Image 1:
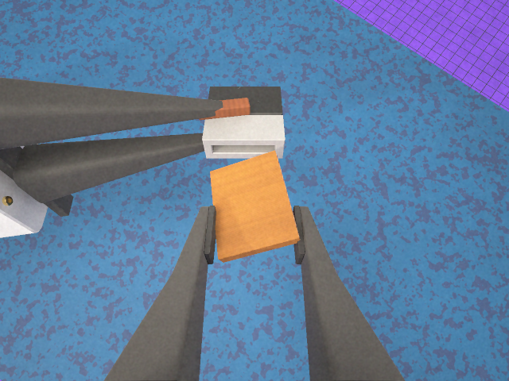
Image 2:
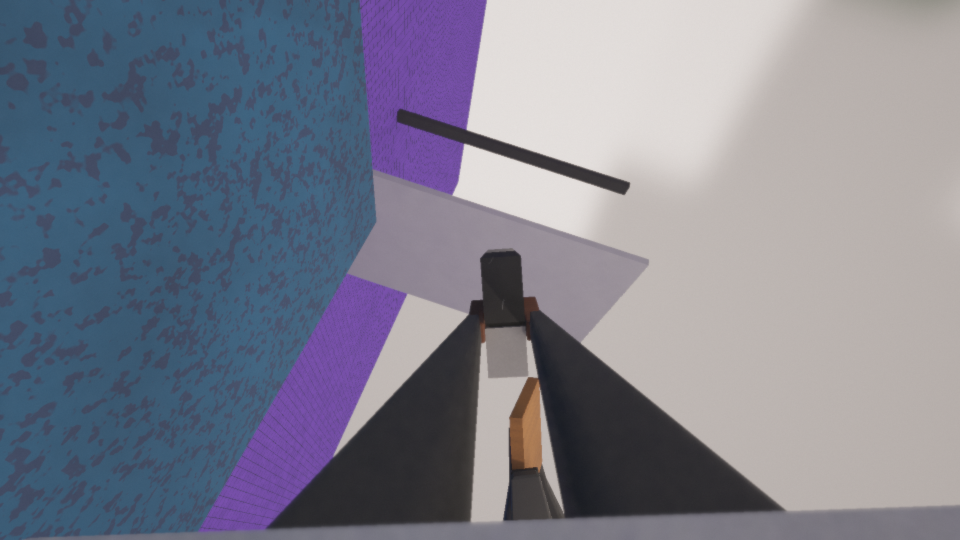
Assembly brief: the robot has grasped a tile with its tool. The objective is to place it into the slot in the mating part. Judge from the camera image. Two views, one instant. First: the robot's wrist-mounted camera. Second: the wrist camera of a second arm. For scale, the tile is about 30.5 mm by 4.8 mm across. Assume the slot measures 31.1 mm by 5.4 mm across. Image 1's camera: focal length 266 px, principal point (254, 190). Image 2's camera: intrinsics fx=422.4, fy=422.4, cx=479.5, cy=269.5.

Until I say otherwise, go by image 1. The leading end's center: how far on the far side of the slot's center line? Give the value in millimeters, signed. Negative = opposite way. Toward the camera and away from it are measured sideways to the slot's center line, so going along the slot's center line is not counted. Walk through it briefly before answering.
Image 1: leading end at (243, 163), slot at (244, 149)
Image 2: leading end at (525, 395), slot at (507, 361)
Let g be the gap along the axis, d the offset away from image 1's camera, and s the offset to the right in image 1
s ≈ 0.0 mm
In image 1 it looks 6.3 mm out along the axis: 0.74 g + 0.67 d = 6.3
In image 2 it looks 6.1 mm across the axis (right is positive): -1.0 d - 0.05 s = 6.1
Solving: g = 14.0 mm, d = -6.1 mm
=> -6.1

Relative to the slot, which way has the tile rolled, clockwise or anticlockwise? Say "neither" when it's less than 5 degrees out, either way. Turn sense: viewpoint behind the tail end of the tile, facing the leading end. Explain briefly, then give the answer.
Across its leading end, its midline runs from (212, 174) to (276, 153)
Matched to the slot, that would run from (209, 168) to (277, 159)
So it's rolled about 17° anticlockwise
=> anticlockwise

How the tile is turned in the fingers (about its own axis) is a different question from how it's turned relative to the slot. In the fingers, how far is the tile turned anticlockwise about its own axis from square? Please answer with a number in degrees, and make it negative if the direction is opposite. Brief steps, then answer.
Across its leading end, its midline runs from (212, 174) to (276, 153)
Square in the fingers, that would run from (209, 168) to (277, 159)
So it's rolled about 17° anticlockwise
=> +17

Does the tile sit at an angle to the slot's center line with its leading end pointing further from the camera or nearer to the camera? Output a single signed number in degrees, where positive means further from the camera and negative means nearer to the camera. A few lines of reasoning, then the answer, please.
Leading end at (243, 163)
30 mm back along its center line: (254, 223)
If it were straight, that would be at (241, 224)
The difference has a component of 0.0 px further from the camera
At about 1.17 px/mm, that's 0.0 / 1.17 = 0.0 mm
Its tail end leans asin(0.0 / 30) = 0° that way
=> 0

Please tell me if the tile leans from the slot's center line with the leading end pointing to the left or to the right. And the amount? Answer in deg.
left, 9 degrees

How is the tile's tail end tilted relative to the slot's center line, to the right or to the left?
right
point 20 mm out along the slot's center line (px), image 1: (243, 182)
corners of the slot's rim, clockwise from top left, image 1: (211, 145), (275, 145), (275, 153), (213, 153)
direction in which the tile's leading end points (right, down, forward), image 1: [-0.16, -0.83, 0.54]
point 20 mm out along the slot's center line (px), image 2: (510, 411)
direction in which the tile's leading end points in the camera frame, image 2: [-0.07, -0.97, -0.23]
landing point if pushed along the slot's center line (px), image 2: (523, 360)
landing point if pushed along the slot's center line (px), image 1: (244, 140)

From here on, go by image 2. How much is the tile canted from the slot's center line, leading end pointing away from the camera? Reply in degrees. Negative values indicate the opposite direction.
-9

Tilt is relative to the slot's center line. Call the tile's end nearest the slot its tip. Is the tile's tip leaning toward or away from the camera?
It's leaning toward the camera.
